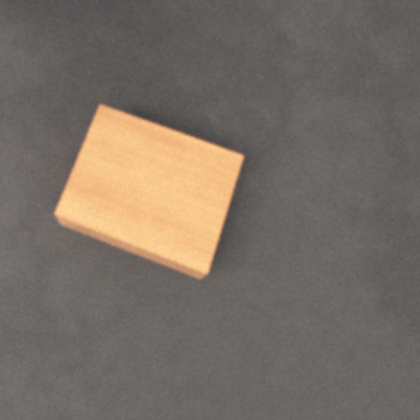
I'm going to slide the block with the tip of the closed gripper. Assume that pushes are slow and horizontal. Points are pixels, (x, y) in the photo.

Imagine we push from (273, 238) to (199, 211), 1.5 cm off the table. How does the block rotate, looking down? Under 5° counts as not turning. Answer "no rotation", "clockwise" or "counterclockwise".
no rotation
